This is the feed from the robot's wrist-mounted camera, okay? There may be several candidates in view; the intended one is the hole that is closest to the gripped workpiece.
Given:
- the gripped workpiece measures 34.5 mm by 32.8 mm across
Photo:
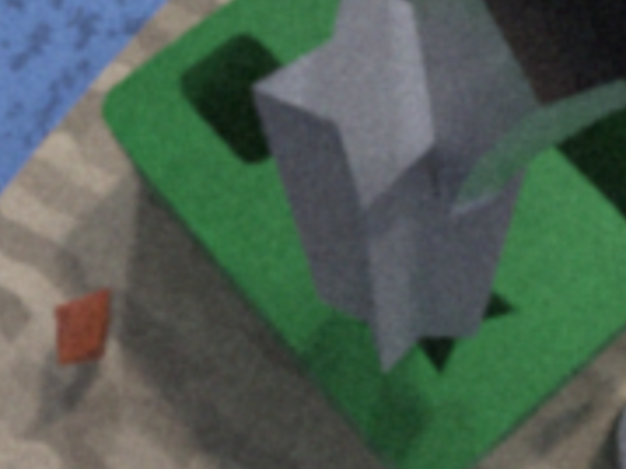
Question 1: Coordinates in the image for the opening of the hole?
(431, 293)
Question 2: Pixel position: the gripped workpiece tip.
(404, 294)
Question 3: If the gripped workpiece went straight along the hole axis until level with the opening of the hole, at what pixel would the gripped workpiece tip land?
(404, 318)
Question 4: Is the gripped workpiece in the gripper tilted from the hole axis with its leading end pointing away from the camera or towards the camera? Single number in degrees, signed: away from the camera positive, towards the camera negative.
1
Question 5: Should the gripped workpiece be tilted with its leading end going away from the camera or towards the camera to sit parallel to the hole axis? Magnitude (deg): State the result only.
1° towards
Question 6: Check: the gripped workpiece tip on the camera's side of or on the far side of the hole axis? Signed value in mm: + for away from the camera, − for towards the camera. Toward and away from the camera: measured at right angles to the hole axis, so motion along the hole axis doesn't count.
-6.2
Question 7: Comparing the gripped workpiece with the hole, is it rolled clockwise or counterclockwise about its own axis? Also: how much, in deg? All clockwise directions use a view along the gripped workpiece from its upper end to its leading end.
19° clockwise
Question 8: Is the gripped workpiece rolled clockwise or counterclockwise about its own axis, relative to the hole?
Clockwise
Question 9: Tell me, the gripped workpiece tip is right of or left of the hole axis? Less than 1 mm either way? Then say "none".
Left
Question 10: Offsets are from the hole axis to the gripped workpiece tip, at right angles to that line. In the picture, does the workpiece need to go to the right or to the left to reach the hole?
It needs to go to the right.
